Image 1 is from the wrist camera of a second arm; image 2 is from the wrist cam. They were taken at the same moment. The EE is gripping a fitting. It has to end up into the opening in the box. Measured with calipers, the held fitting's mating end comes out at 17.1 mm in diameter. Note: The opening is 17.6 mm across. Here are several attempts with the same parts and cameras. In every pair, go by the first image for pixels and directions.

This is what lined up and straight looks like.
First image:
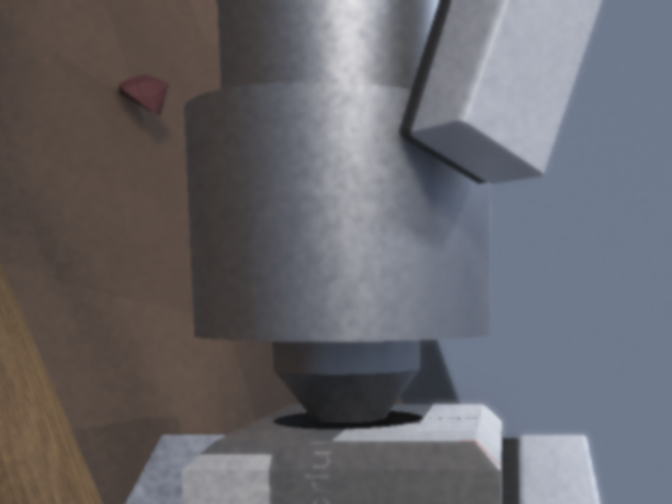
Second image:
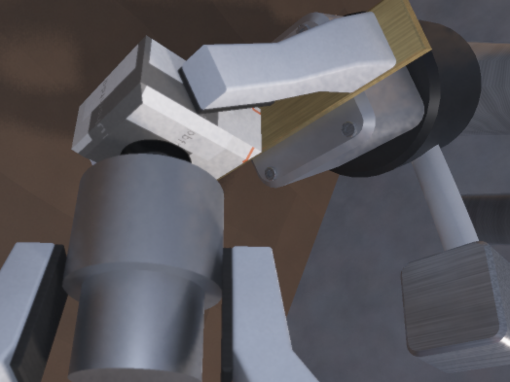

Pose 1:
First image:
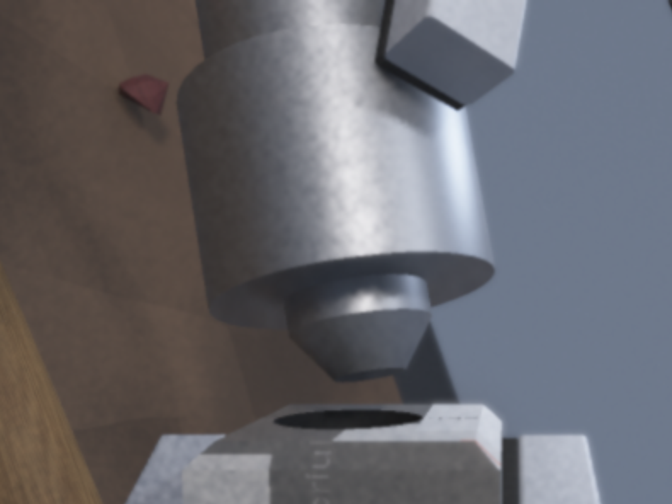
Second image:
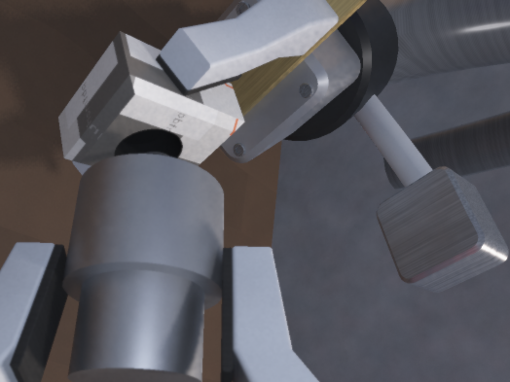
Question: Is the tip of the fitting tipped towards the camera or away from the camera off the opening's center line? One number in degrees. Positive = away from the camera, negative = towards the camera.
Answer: -13
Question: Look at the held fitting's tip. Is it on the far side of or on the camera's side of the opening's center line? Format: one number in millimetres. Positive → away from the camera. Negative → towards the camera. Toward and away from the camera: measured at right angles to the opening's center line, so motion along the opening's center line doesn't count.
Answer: 0
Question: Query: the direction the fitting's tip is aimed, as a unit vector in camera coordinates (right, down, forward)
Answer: [0.18, 0.98, -0.07]

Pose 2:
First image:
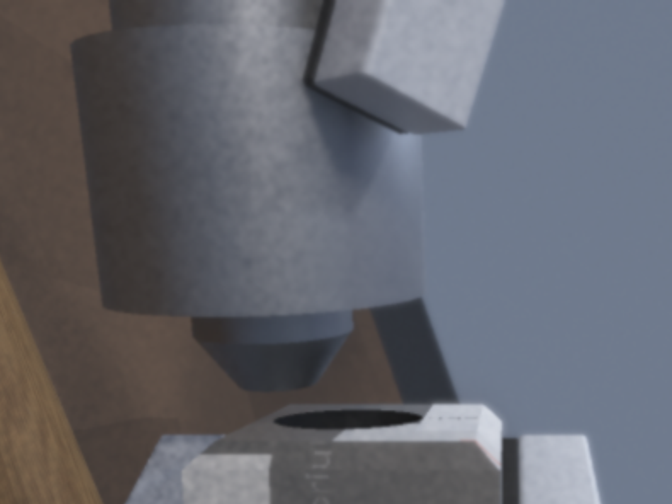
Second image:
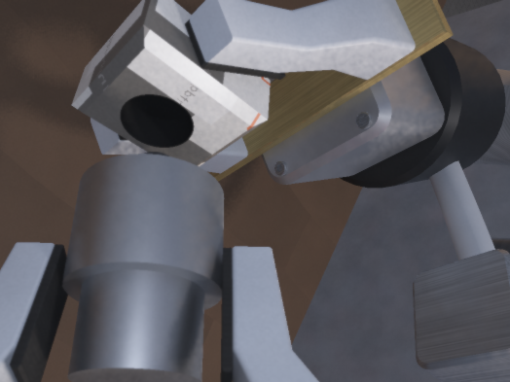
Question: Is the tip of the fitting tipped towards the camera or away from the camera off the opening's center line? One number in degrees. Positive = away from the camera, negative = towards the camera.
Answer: 6
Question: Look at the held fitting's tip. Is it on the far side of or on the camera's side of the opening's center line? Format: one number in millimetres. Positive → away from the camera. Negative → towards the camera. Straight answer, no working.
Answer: -4
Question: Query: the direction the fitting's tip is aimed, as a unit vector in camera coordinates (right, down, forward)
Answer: [0.01, 0.97, 0.24]
